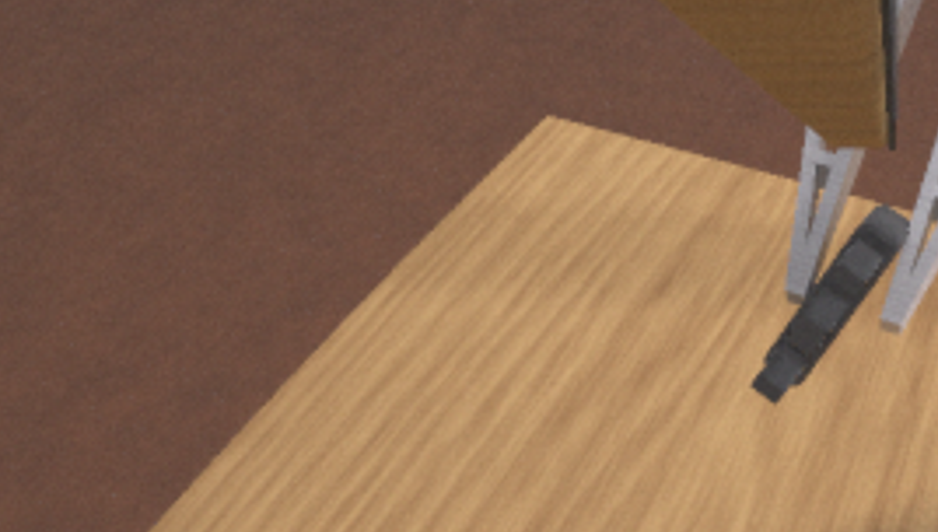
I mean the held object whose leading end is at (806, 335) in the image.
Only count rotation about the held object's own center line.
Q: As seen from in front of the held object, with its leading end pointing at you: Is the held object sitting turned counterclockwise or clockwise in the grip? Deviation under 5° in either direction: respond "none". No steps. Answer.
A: clockwise
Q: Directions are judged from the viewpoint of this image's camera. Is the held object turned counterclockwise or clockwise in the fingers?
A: clockwise
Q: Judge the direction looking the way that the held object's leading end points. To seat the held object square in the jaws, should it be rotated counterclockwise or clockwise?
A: clockwise
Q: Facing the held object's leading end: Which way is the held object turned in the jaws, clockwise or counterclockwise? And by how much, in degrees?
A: 21° clockwise
